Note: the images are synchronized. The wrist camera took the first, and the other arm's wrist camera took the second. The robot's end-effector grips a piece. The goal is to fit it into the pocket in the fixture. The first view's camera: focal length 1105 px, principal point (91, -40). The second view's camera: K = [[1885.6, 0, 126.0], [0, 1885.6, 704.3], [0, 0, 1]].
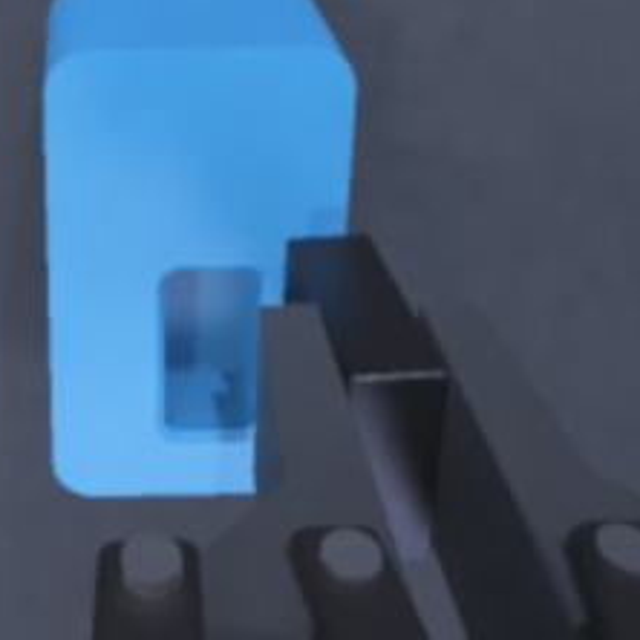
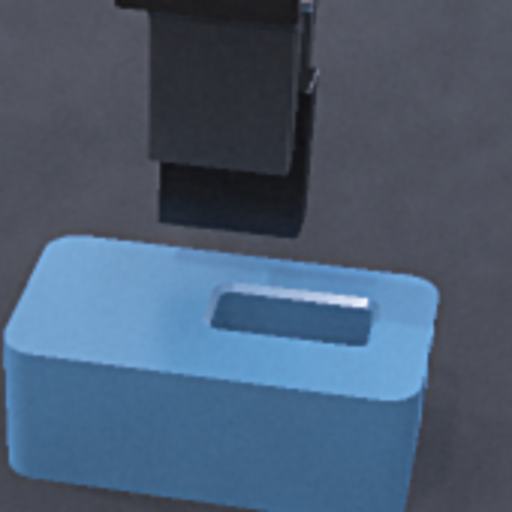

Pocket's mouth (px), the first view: (212, 357)
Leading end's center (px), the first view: (322, 318)
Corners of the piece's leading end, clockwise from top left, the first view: (285, 236), (370, 232), (357, 395), (276, 401)
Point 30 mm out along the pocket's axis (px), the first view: (246, 541)
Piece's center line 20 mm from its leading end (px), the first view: (374, 437)
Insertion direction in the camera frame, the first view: [-0.02, -0.32, 0.95]
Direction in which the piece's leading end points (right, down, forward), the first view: [-0.08, -0.31, 0.95]
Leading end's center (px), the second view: (232, 218)
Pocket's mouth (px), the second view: (292, 313)
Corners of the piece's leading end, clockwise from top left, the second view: (168, 198), (306, 213), (297, 240), (156, 224)
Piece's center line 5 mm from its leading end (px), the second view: (233, 190)
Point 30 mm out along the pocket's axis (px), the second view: (306, 144)
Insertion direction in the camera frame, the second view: [-0.01, 0.73, 0.69]
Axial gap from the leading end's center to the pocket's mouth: 9 mm
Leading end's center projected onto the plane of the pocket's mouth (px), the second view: (229, 267)
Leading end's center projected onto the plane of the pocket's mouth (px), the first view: (307, 274)

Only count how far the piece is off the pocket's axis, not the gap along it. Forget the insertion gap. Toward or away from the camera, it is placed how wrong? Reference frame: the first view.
Too much toward the camera

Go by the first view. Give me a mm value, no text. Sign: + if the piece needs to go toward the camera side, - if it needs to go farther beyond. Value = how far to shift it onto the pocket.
-9

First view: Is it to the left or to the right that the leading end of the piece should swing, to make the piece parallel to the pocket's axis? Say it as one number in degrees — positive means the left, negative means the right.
-3

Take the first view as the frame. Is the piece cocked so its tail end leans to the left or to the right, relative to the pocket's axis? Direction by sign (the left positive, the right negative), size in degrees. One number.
-3

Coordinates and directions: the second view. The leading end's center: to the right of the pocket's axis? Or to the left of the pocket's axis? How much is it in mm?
Left, 11 mm

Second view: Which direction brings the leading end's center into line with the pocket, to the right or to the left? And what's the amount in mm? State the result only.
Right, 11 mm
